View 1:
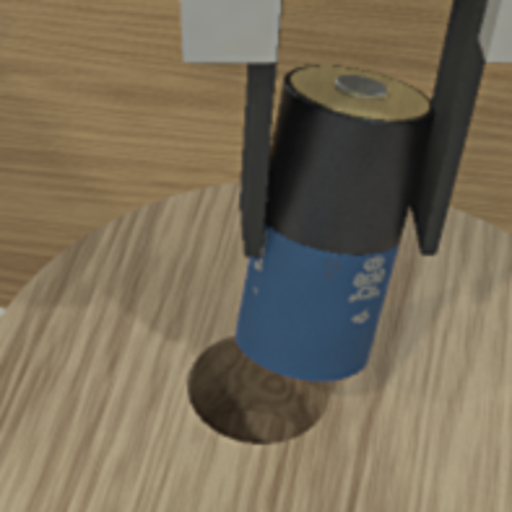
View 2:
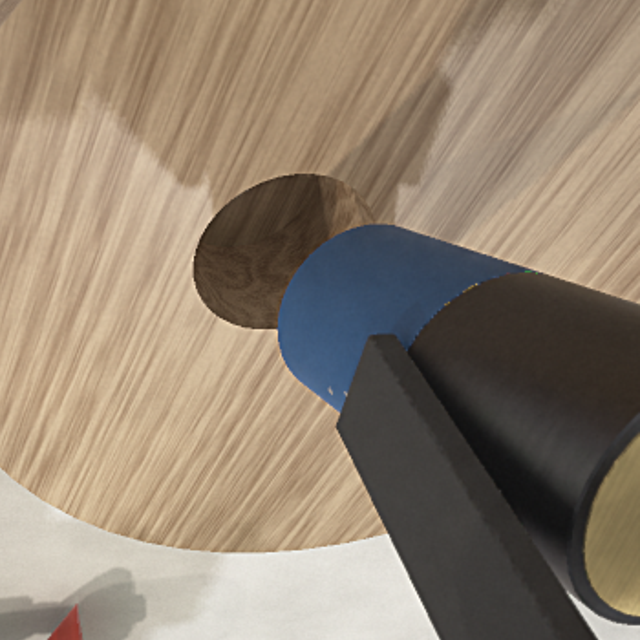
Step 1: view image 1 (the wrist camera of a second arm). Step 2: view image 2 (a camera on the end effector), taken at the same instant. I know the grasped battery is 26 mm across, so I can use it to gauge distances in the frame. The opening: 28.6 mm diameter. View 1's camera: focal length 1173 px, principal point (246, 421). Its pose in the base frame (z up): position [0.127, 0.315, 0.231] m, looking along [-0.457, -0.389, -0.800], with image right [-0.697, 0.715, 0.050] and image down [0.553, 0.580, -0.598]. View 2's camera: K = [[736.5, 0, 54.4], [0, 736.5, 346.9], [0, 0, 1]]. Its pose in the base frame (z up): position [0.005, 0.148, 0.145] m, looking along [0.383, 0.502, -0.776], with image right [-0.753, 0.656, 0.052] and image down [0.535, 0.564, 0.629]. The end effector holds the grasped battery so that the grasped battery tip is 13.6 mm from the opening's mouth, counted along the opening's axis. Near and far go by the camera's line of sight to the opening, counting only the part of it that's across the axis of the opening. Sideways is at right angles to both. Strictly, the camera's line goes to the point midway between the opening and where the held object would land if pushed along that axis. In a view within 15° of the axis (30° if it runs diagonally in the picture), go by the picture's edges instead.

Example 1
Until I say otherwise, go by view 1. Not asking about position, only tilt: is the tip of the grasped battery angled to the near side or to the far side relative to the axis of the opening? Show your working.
If it were straight, the grasped battery would be seen about 41° from end-on
It's seen about 60° from end-on
Its back end leans 60 - 41 = 19° to the far side, so its tip points to the near side
Final answer: near side
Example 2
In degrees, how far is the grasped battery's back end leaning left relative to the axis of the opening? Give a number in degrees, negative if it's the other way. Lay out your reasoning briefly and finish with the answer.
Tip at (301, 345)
50 mm back along its center line: (360, 91)
If it were straight, that would be at (329, 137)
The difference has a component of 27.5 px right
At about 6.21 px/mm, that's 27.5 / 6.21 = 4.4 mm
Its back end leans asin(4.4 / 50) = 5° that way, so its tip points left
Final answer: -5
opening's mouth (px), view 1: (258, 386)
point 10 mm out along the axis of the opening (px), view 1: (261, 354)
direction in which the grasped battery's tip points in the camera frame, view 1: [-0.17, 0.81, 0.56]
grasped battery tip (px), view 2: (360, 312)
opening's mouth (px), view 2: (283, 257)
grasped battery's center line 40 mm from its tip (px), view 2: (603, 443)
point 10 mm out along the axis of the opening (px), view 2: (303, 294)
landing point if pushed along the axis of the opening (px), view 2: (327, 261)
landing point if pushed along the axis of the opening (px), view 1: (295, 389)
